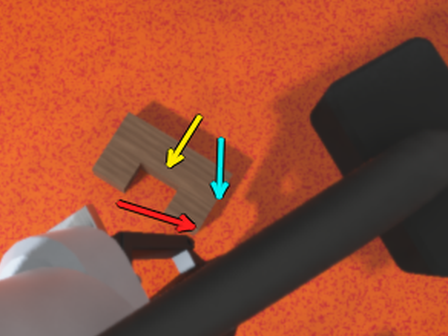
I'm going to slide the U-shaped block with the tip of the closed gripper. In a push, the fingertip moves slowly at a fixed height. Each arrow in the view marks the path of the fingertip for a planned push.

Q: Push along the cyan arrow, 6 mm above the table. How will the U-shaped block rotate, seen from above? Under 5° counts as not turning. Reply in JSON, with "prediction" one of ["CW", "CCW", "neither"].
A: {"prediction": "CW"}

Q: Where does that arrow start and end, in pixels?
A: From (221, 139) to (219, 196)
